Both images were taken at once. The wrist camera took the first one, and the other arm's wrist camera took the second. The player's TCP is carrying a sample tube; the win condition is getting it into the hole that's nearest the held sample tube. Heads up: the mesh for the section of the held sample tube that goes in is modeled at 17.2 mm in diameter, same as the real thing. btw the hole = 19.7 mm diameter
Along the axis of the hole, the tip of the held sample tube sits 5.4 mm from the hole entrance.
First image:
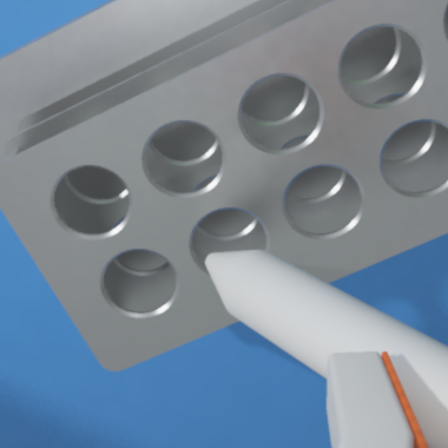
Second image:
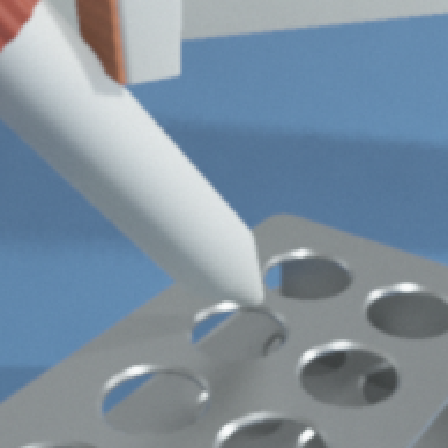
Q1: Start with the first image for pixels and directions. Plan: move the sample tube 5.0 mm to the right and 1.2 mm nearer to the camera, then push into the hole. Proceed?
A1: Not yet. Tilt the sample tube's tail end 34.8 degrees to the left, pivoting on its tip. Then make that move, and push it straight in.
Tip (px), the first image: (212, 260)
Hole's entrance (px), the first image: (229, 244)
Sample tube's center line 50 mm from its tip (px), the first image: (362, 350)
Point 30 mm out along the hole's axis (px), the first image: (238, 310)
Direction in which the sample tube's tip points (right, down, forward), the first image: [-0.56, -0.19, 0.81]
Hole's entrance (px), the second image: (238, 330)
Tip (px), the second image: (254, 298)
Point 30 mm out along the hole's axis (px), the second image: (232, 200)
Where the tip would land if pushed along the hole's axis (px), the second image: (254, 319)
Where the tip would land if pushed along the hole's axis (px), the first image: (211, 250)
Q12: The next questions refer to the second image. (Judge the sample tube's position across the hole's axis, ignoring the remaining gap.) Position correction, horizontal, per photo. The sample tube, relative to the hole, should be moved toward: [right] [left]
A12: Left
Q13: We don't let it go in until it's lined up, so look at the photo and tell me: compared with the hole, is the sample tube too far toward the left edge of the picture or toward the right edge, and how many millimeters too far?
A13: Toward the right edge, 3.5 mm
